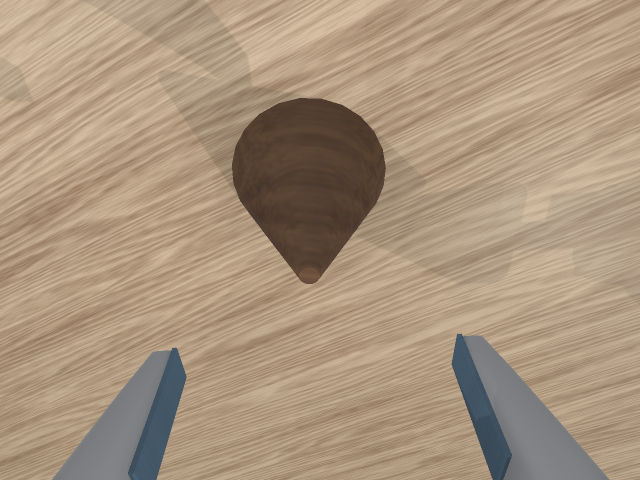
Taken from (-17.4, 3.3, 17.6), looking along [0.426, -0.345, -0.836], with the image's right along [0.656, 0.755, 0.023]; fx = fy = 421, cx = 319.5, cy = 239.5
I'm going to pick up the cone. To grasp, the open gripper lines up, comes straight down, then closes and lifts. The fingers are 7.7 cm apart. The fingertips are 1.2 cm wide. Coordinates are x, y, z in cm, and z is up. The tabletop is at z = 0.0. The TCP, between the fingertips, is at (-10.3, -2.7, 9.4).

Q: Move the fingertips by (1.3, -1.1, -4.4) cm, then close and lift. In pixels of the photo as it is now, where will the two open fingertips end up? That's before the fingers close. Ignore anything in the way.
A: (218, 303) and (414, 293)

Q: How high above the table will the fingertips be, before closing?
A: 5.0 cm

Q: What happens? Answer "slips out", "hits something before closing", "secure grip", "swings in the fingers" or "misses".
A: misses
